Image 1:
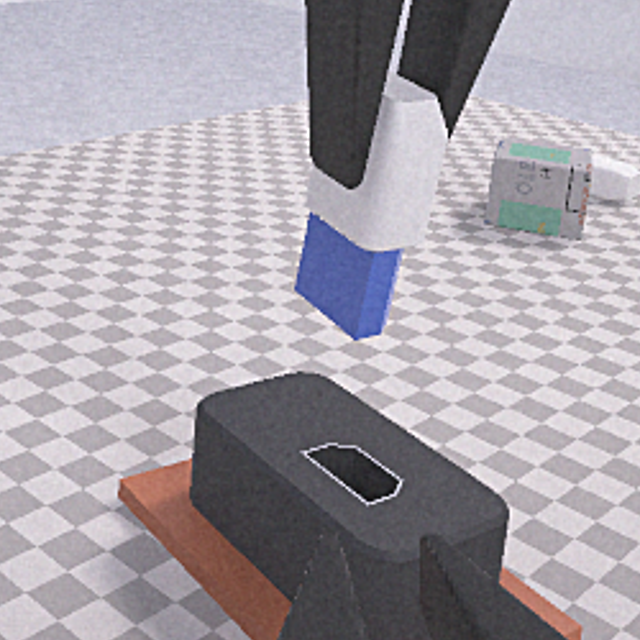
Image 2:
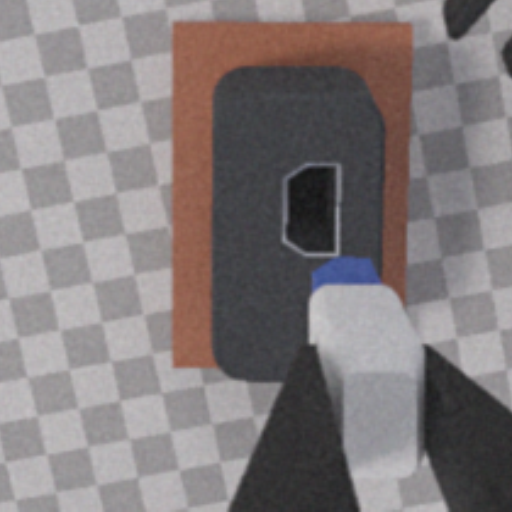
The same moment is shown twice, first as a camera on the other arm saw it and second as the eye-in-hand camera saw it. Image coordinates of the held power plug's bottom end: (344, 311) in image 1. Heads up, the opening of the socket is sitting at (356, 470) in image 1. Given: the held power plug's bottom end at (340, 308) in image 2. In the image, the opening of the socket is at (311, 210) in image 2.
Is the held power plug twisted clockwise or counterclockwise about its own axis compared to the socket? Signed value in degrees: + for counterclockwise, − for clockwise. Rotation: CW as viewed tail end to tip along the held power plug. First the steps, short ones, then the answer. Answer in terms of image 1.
Across its tip, its midline runs from (314, 286) to (375, 336)
Matched to the socket, that would run from (314, 286) to (375, 336)
So it's rolled about 0°
Answer: 0
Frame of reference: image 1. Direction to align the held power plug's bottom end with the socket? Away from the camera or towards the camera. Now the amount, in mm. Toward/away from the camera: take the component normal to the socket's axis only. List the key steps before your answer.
Image 1: tip at (344, 311), socket at (356, 470)
Image 2: tip at (340, 308), socket at (311, 210)
Let g be the gap along the axis, d the offset away from image 1's camera, and s the offset to the right in image 1
s ≈ -5.2 mm
In image 1 it looks 26.4 mm out along the axis: 0.86 g + 0.51 d + 0.01 s = 26.4
In image 2 it looks 1.0 mm across the axis (right is positive): -0.83 d - 0.55 s = 1.0
Solving: g = 29.4 mm, d = 2.2 mm
Answer: Towards, 2.2 mm
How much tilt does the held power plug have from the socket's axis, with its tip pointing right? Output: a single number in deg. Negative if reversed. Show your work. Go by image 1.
Tip at (344, 311)
30 mm back along its center line: (377, 156)
If it were straight, that would be at (361, 148)
The difference has a component of 16.7 px right
At about 5.97 px/mm, that's 16.7 / 5.97 = 2.8 mm
Its tail end leans asin(2.8 / 30) = 5° that way, so its tip points left
Answer: -5
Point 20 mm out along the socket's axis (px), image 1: (368, 369)
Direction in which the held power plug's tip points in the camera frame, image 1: [-0.14, 0.93, 0.35]
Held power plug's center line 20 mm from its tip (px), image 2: (356, 355)
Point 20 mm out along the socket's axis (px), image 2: (321, 254)
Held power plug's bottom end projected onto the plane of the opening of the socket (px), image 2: (322, 235)
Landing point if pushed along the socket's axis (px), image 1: (328, 459)
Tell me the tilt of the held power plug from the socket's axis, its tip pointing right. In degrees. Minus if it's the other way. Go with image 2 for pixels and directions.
-2
